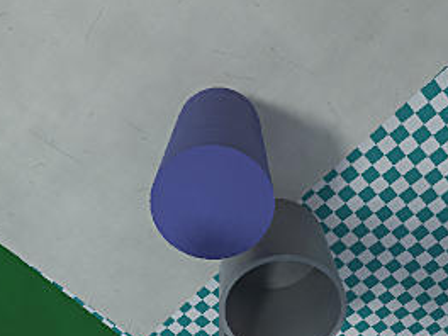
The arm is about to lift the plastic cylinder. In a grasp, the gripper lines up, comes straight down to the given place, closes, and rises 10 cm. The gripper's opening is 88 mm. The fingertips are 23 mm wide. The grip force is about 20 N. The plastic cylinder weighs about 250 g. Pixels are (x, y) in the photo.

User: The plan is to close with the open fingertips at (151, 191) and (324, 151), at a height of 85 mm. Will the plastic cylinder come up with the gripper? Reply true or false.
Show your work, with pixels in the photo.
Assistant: Way in: clear.
The fingers overlap it by 35 mm from their tips.
Width at the pads: 56 mm
Once gripped, the pads press on it head-on.
Weight: about 250 g
Center of mass: (215, 160), 0 mm horizontally from the middle of where it's gripped
The pads can hold that.
Answer: true
